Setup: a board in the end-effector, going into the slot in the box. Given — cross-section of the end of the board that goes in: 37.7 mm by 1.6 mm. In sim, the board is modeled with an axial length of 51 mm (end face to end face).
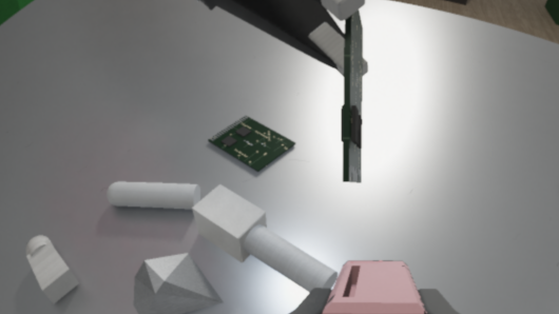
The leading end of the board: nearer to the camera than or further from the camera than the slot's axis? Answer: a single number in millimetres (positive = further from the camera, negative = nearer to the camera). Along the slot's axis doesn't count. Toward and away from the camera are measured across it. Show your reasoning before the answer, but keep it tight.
Leading end at (353, 182), slot at (352, 278)
Gap along the axis ≈ 24.8 mm
Pushed straight in, it lands at (353, 271)
Its miss has a component of 7.0 px further from the camera
Scale that way ≈ 0.73 px/mm
Offset = 7.0 / 0.73 = 9.6 mm
=> 9.6
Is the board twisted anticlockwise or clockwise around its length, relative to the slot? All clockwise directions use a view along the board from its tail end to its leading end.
clockwise
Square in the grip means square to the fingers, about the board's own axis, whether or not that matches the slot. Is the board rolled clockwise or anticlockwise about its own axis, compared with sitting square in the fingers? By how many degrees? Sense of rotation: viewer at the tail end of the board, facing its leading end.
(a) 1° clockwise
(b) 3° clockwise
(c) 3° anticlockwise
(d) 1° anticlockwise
b
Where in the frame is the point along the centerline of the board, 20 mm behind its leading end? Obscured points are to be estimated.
(354, 110)
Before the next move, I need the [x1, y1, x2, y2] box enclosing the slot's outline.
[342, 265, 360, 297]
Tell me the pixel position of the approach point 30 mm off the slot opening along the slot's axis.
(352, 161)
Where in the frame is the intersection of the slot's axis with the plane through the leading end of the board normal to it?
(352, 182)
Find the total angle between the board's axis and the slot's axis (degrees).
1
